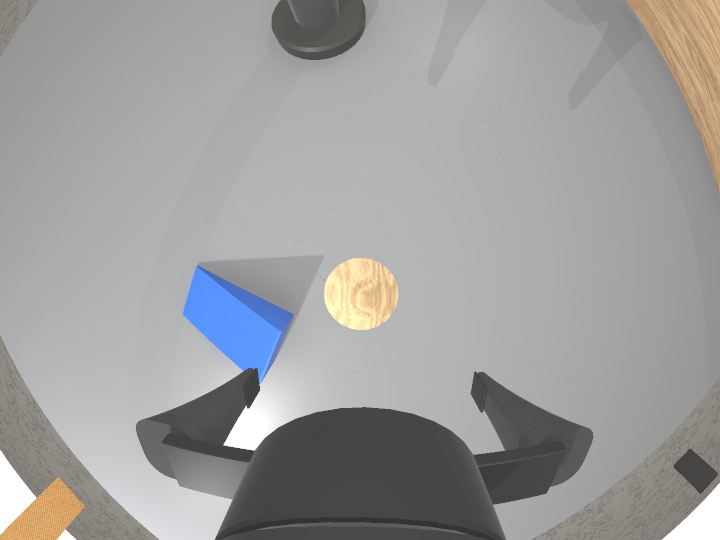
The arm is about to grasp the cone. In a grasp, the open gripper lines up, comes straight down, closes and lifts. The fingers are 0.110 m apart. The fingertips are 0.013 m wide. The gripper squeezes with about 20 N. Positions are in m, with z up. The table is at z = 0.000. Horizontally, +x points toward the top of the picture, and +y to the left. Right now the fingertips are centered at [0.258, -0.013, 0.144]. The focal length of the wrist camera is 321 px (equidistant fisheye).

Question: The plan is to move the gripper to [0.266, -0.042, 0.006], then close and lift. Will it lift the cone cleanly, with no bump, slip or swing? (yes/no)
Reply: no
